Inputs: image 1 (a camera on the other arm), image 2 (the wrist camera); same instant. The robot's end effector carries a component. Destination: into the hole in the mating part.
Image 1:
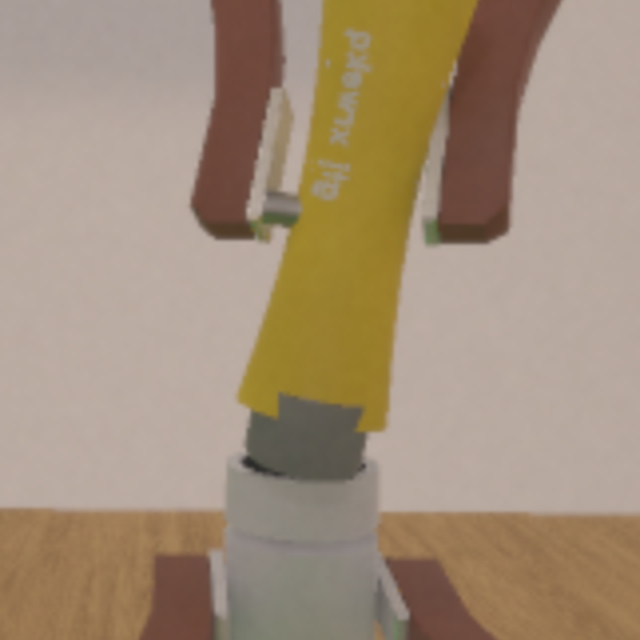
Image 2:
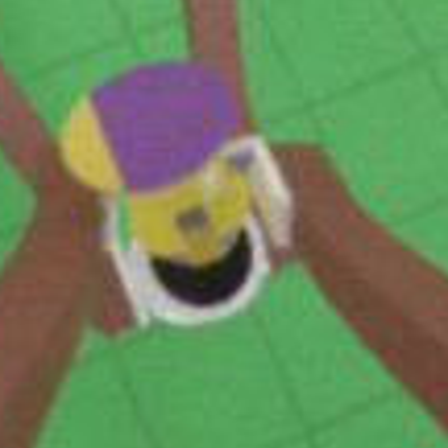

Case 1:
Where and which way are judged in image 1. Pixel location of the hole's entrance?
(302, 463)
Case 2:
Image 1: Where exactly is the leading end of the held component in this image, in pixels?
(301, 460)
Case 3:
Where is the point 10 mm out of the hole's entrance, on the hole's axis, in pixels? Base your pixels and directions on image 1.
(304, 384)
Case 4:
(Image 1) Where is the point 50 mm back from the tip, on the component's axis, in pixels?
(389, 40)
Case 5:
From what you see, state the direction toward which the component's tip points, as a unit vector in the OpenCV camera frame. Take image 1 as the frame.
[-0.18, 0.97, 0.19]
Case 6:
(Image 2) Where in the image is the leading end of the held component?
(193, 216)
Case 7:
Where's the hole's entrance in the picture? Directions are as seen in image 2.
(201, 252)
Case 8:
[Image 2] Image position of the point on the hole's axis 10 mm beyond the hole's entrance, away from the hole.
(209, 247)
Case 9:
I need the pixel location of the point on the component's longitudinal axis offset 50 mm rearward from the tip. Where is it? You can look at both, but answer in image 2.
(158, 145)
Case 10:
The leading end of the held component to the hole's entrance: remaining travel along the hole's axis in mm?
1.5 mm
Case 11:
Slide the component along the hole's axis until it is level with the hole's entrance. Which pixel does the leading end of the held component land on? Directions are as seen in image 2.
(192, 217)
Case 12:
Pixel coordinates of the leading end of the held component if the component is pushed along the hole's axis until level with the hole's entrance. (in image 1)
(300, 472)
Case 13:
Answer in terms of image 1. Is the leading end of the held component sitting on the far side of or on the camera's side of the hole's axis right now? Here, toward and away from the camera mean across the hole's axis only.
Camera's side
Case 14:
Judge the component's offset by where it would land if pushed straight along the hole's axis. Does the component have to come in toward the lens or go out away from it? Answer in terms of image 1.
out
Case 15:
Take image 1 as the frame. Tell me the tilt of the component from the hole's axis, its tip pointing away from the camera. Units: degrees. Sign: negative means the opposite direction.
5.2
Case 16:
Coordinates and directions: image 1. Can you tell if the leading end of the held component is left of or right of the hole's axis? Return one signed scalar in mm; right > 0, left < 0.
-0.2
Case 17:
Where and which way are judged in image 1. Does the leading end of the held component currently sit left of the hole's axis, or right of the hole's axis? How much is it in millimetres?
Left, 0.2 mm
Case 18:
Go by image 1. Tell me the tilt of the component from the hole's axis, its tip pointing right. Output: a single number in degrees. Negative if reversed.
-10.1
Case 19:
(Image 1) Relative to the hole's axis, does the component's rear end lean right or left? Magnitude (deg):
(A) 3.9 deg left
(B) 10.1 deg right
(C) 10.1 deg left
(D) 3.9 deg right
B
